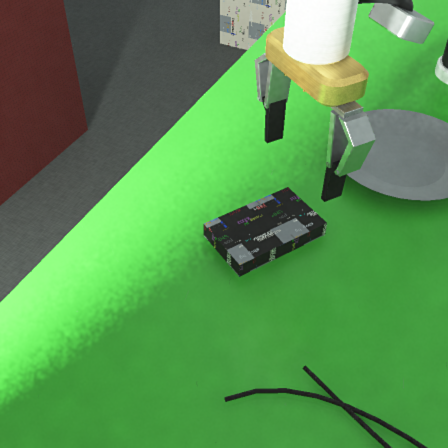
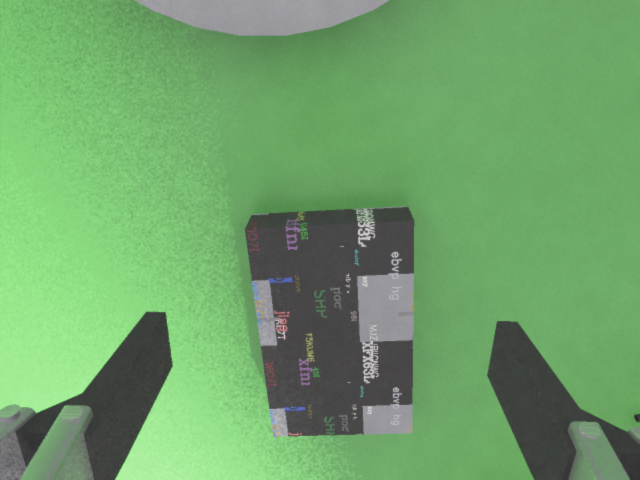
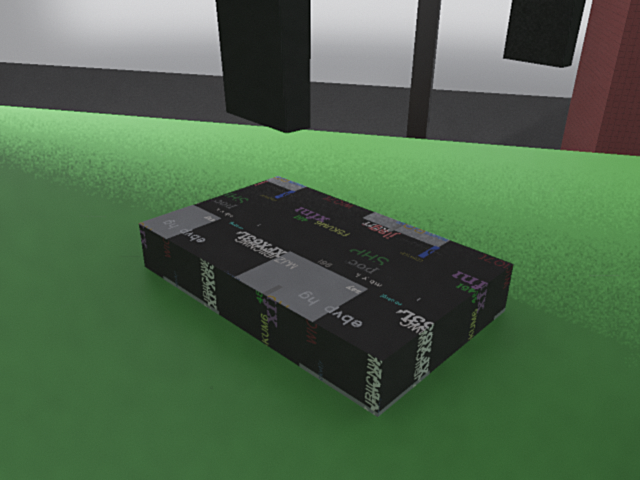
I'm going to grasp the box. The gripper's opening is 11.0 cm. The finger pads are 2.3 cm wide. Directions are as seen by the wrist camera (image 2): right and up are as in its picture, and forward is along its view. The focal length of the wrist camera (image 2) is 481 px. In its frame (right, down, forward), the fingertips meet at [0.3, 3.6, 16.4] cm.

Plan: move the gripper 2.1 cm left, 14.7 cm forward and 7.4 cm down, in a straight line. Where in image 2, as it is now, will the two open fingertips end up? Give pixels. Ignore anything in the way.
[208, 407] and [377, 412]

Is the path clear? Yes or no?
No

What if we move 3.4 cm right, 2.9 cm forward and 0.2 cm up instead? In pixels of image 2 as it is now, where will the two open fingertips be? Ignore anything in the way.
[275, 321] and [551, 328]

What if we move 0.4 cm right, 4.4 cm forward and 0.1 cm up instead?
[209, 317] and [464, 324]

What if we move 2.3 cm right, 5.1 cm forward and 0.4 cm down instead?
[255, 324] and [501, 331]

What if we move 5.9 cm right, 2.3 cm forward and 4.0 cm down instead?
[338, 429] and [623, 438]
